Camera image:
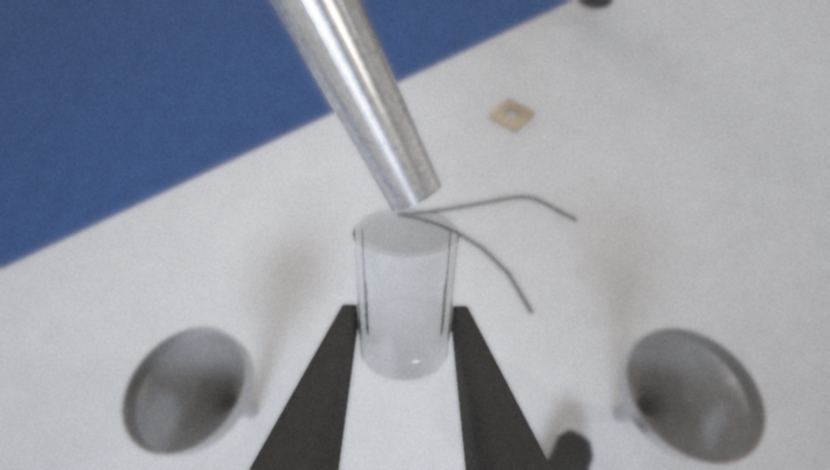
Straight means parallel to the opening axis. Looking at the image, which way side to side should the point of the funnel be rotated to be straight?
Left
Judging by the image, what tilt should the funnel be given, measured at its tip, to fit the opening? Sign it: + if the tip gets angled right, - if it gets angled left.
-28°
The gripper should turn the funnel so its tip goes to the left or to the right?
So the tip goes to the left.
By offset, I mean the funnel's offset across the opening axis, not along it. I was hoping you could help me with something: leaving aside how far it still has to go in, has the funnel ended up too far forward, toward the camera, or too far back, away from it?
forward
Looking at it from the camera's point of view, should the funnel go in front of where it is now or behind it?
behind
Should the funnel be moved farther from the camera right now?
Yes
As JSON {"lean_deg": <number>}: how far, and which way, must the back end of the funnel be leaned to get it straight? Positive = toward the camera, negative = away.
{"lean_deg": 9}
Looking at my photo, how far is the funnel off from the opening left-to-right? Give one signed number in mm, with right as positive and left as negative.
+1.9 mm
